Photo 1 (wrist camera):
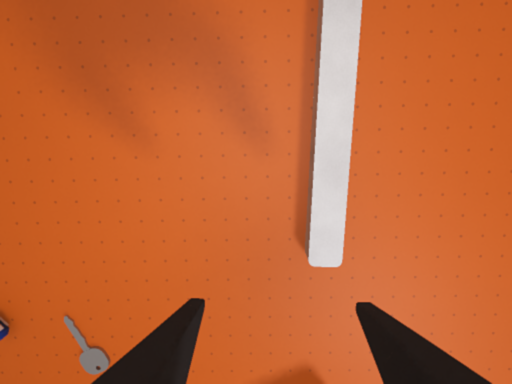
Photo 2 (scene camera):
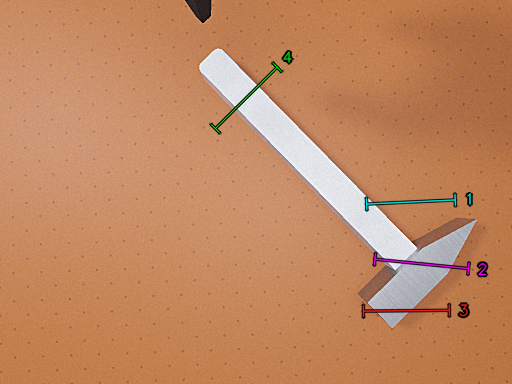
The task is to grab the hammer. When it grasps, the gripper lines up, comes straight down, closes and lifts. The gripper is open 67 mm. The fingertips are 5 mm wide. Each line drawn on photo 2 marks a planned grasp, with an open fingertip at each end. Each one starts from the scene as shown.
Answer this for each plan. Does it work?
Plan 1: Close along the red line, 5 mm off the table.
No
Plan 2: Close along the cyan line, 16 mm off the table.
No
